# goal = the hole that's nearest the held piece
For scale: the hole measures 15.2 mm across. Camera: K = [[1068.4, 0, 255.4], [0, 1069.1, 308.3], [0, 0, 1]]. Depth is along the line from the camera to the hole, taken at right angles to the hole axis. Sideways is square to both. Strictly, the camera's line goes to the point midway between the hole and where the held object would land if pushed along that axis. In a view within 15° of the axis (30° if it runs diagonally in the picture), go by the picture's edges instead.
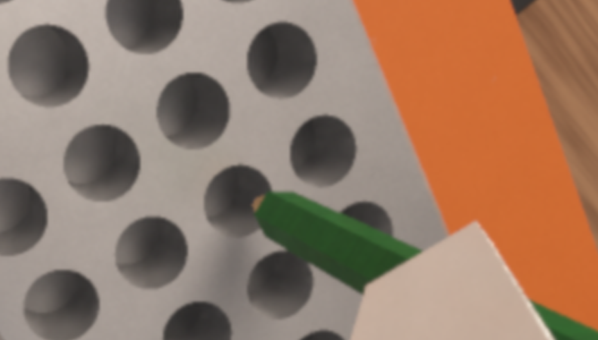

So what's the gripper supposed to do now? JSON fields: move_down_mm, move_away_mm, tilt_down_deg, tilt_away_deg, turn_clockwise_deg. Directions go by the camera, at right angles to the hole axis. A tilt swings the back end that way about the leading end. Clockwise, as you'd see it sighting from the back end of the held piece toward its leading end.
{"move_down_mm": 1.5, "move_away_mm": -1.0, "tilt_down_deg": 0, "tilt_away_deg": 0, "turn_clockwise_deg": 0}
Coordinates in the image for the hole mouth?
x=238, y=201
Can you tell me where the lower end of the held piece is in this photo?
x=254, y=201
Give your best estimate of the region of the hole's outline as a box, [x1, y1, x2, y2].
[203, 165, 273, 237]
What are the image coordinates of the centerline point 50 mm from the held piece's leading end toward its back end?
x=359, y=256
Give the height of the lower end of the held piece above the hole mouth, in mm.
4.7 mm
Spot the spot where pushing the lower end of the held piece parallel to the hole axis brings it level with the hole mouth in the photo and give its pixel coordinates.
x=246, y=197
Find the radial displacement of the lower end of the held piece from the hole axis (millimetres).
1.9 mm
